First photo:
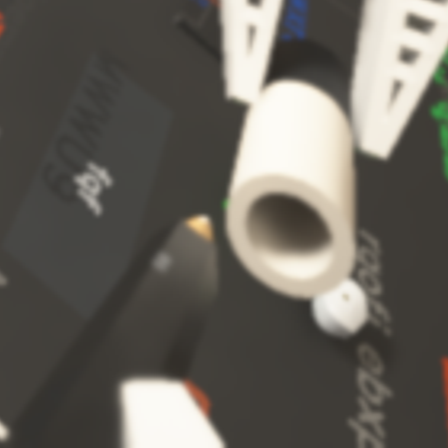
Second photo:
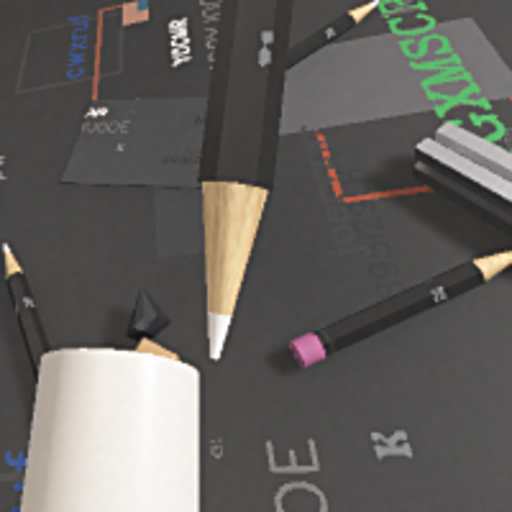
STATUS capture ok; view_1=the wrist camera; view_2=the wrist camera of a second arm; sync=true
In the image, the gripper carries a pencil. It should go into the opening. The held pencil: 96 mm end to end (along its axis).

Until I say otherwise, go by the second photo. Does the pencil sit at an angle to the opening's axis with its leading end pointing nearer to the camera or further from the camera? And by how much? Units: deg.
further, 21 degrees
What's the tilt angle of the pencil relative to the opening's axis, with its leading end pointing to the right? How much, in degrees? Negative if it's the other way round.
-6
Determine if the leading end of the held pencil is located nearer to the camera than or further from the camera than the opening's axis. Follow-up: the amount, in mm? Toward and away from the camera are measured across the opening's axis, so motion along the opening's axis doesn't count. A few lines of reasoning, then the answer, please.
The second photo: leading end at (214, 358), opening at (118, 367)
The first photo: leading end at (205, 221), opening at (288, 234)
Let g be the gap along the axis, d the offset away from the second photo's camera, and s the offset to the right in the second photo
s ≈ 11.6 mm
In the second photo it looks 2.2 mm out along the axis: 0.98 g - 0.18 d + 0.01 s = 2.2
In the first photo it looks 2.2 mm out along the axis: 0.57 g + 0.79 d - 0.22 s = 2.2
Solving: g = 2.9 mm, d = 4.0 mm
Answer: further, 4.0 mm
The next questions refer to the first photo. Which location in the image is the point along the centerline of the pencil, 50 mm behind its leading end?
(139, 345)
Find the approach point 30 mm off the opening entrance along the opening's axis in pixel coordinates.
(271, 404)
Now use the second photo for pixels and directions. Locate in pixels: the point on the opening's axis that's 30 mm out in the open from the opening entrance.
(133, 152)
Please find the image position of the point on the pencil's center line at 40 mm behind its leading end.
(250, 56)
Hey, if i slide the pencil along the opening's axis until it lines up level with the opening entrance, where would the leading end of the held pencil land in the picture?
(214, 382)
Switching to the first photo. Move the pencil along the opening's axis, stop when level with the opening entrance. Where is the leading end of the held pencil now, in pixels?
(208, 209)
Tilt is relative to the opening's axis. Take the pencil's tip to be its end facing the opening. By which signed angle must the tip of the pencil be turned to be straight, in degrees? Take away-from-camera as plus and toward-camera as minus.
-22°
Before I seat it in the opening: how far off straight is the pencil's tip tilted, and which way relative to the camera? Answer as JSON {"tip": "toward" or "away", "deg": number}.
{"tip": "away", "deg": 22}
